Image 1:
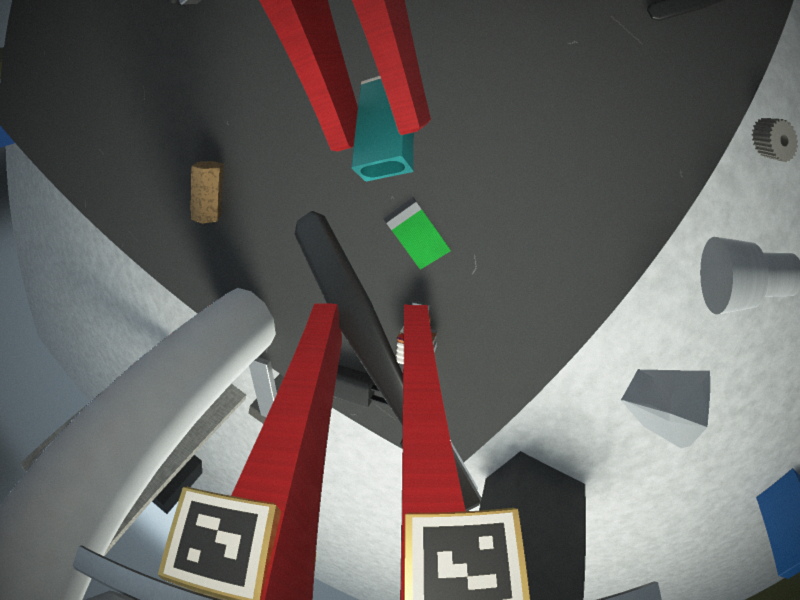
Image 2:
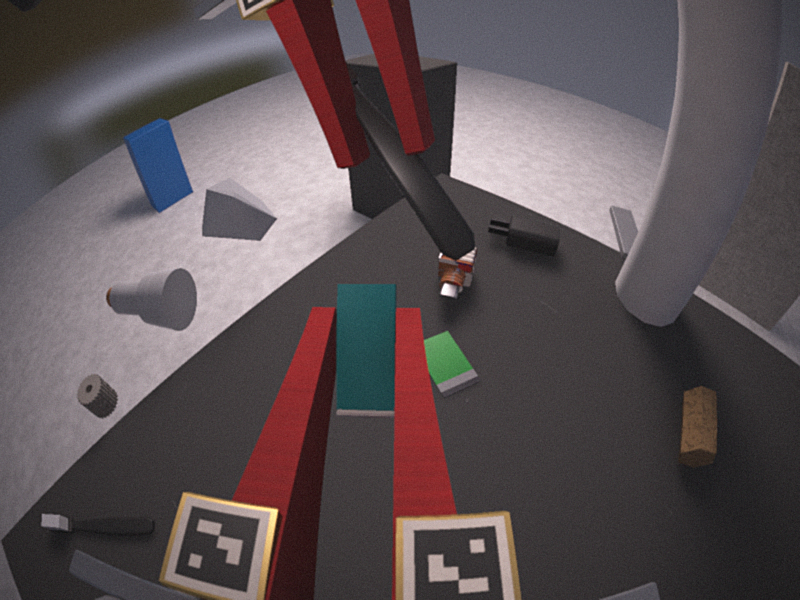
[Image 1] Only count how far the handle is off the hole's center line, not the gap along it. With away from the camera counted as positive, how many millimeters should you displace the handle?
-18.7 mm
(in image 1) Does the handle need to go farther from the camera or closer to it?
Closer to the camera, by 18.7 mm.
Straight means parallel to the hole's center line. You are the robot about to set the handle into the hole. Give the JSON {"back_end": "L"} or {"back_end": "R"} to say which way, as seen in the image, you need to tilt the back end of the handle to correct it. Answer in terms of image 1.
{"back_end": "L"}
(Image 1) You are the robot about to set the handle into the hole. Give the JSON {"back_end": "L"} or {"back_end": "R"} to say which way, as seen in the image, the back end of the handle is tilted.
{"back_end": "R"}
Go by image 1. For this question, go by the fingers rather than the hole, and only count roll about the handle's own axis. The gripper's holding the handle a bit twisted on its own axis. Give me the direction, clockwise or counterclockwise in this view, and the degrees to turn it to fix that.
Clockwise, 16.6°
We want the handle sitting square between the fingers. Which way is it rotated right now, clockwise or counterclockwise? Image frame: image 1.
Right now it's rotated counterclockwise, by 16.6°.
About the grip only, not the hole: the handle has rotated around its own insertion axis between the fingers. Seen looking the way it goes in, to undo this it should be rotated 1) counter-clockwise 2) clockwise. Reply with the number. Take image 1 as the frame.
2
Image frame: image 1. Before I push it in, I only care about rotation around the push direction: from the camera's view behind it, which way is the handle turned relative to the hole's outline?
Clockwise
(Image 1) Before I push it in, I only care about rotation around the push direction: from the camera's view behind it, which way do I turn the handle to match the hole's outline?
Counterclockwise
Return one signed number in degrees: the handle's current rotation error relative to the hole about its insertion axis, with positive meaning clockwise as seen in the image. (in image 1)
9.5
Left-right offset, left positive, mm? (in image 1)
23.1 mm
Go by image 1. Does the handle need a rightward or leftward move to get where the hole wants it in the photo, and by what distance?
Rightward, 23.1 mm
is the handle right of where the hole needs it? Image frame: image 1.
no
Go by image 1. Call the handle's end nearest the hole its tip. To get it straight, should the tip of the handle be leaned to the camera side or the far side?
Lean it 17.1° to the camera side.
